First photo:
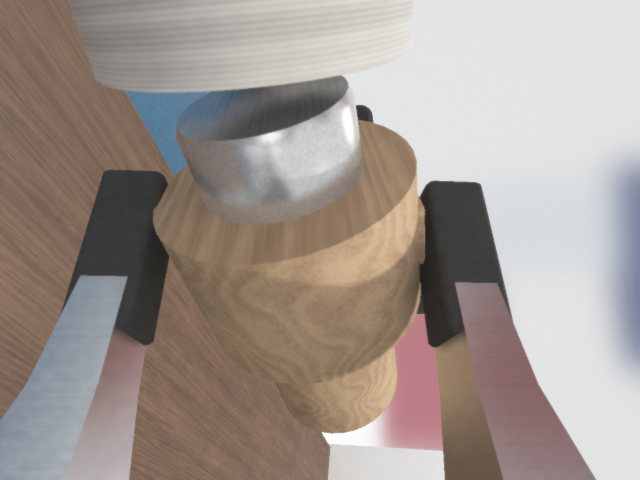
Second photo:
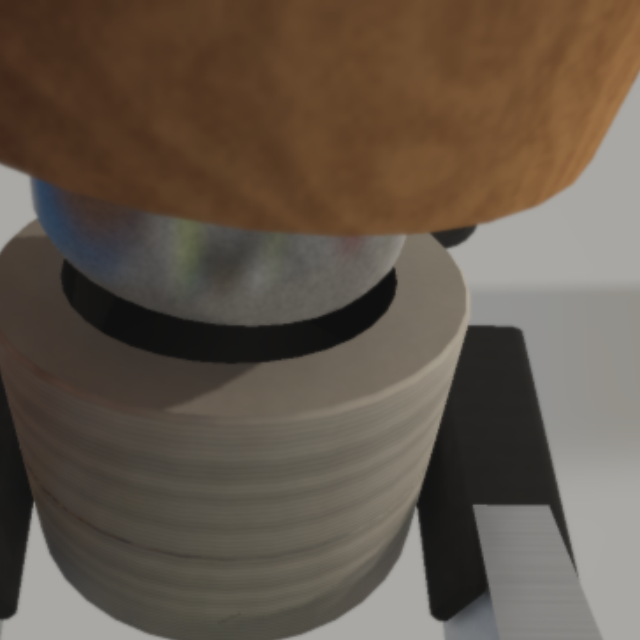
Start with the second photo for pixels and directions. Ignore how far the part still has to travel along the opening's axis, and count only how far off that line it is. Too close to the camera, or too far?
Too close.

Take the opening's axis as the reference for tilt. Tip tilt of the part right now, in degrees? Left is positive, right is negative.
+6.4°

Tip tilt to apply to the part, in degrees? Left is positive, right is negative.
-6.4°

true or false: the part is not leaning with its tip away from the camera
false

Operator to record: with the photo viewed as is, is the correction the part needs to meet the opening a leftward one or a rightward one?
Rightward

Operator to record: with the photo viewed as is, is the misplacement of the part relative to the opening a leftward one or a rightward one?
Leftward

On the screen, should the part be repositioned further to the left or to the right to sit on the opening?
It should be repositioned further to the right.
